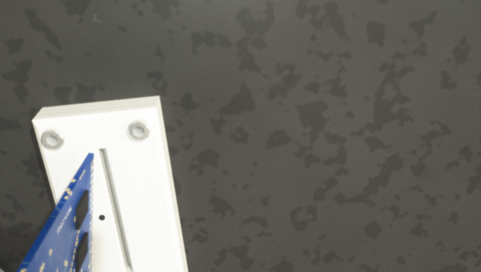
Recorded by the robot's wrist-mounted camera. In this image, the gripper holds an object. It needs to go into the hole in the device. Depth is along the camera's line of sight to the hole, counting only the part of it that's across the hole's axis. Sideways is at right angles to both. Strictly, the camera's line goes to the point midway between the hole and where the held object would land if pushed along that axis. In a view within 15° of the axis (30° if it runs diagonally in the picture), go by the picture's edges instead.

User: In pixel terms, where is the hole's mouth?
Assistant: (116, 215)
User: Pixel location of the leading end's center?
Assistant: (90, 219)
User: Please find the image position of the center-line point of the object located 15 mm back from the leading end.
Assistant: (77, 248)
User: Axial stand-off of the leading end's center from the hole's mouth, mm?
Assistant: 3.3 mm
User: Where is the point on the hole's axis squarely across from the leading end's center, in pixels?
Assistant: (114, 221)
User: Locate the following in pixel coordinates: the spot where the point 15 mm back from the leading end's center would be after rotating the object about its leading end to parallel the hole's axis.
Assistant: (78, 249)
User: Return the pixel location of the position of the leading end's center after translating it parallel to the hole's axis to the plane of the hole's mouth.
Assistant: (92, 214)
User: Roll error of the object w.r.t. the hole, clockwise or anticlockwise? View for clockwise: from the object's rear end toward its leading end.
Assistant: Clockwise
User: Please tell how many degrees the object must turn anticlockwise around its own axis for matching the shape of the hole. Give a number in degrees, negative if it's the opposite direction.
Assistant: 12
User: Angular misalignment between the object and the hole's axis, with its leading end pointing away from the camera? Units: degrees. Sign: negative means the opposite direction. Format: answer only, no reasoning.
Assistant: 1
